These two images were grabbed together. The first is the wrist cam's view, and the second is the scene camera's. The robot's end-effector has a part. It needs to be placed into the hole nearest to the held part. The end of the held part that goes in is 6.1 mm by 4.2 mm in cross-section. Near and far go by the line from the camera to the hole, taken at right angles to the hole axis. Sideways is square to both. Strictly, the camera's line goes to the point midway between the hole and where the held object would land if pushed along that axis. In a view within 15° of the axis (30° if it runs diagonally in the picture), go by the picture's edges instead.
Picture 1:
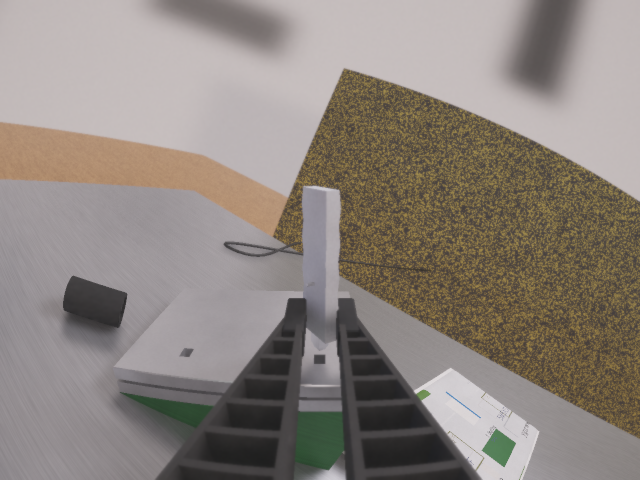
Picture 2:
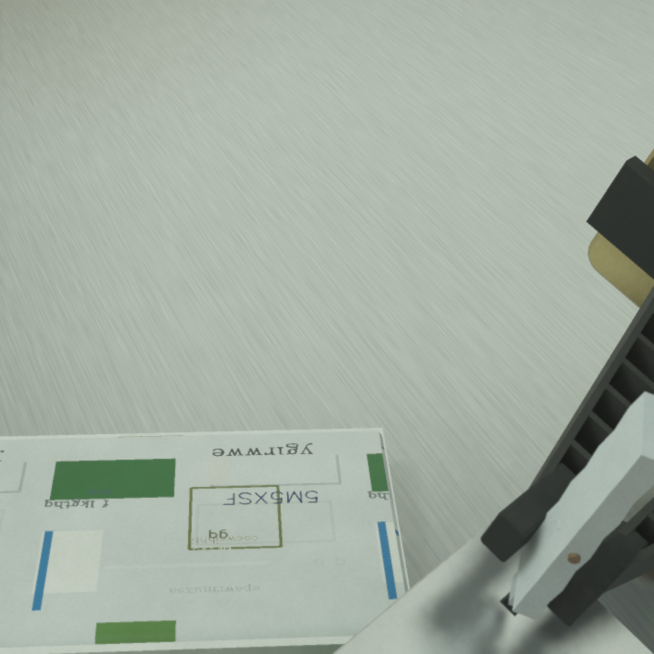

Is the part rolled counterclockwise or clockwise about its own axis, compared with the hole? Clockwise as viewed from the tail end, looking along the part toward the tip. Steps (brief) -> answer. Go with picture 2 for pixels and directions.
Across its tip, its midline runs from (509, 596) to (520, 601)
Matched to the hole, that would run from (510, 594) to (519, 603)
So it's rolled about 31° counterclockwise
Answer: Counterclockwise

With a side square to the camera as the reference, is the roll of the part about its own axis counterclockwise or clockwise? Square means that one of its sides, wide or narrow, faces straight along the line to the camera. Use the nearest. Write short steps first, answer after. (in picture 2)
Across its tip, its midline runs from (509, 596) to (520, 601)
Square to the camera, that would run from (510, 595) to (519, 603)
So it's rolled about 25° counterclockwise
Answer: Counterclockwise

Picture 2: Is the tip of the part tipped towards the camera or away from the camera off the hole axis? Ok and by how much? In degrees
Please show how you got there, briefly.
If it were straight, the part would be seen about 40° from end-on
It's seen about 40° from end-on
Its tail end leans 40 - 40 = 0°
Answer: 0°

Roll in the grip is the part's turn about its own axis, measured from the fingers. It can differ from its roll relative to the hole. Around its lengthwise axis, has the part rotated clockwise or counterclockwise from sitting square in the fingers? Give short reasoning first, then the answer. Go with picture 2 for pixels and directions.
Across its tip, its midline runs from (509, 596) to (520, 601)
Square in the fingers, that would run from (510, 594) to (519, 603)
So it's rolled about 31° counterclockwise
Answer: Counterclockwise

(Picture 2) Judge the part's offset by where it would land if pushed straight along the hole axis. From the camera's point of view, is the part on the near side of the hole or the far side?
The near side.

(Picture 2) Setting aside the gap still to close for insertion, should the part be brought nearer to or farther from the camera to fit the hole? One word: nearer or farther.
farther

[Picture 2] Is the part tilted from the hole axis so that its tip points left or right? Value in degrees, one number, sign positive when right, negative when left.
0
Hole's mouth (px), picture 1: (319, 359)
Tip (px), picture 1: (319, 347)
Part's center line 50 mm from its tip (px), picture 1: (320, 217)
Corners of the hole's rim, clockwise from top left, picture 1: (313, 354), (325, 354), (325, 363), (313, 363)
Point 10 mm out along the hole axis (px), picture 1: (319, 336)
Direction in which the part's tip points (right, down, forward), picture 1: [0.00, 0.97, 0.25]
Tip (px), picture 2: (515, 599)
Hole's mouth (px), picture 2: (515, 600)
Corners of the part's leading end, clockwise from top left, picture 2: (510, 589), (521, 593), (519, 608), (508, 604)
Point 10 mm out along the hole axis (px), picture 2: (535, 576)
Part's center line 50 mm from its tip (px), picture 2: (629, 459)
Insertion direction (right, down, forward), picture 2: [-0.31, 0.64, 0.70]
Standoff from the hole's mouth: 3.5 mm
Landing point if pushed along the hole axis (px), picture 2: (508, 607)
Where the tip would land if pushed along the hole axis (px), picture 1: (319, 355)

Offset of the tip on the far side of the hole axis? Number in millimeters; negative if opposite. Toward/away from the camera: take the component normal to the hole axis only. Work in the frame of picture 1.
2.7
